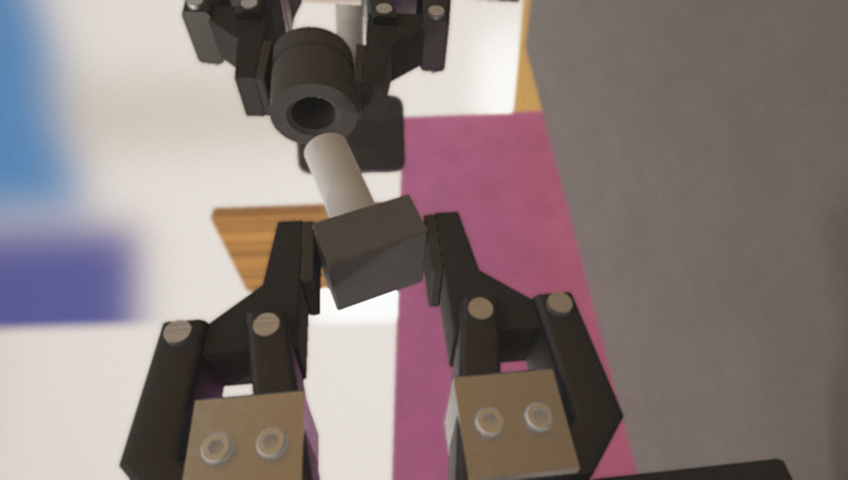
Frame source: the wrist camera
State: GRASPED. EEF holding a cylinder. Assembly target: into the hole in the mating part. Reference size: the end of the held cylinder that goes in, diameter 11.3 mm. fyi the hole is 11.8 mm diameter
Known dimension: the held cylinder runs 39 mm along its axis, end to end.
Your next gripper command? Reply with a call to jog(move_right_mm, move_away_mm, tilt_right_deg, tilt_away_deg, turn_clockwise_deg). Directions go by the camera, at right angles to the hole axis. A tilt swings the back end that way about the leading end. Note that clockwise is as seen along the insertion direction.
jog(-3.0, -0.6, -17, 3, 0)
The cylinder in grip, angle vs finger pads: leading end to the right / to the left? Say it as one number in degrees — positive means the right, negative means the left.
-17
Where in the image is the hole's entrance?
[313, 117]
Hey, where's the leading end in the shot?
[325, 149]
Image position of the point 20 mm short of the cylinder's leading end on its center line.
[351, 208]
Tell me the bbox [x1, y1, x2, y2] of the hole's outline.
[291, 100, 336, 132]
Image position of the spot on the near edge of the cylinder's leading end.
[325, 133]
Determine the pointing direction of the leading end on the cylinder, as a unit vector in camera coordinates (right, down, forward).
[-0.39, -0.78, 0.49]
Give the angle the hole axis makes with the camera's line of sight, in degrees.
45°
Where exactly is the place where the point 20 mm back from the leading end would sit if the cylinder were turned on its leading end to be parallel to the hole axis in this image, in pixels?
[327, 213]
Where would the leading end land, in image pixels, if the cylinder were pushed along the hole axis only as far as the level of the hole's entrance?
[325, 119]
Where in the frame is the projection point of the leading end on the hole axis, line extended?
[314, 147]
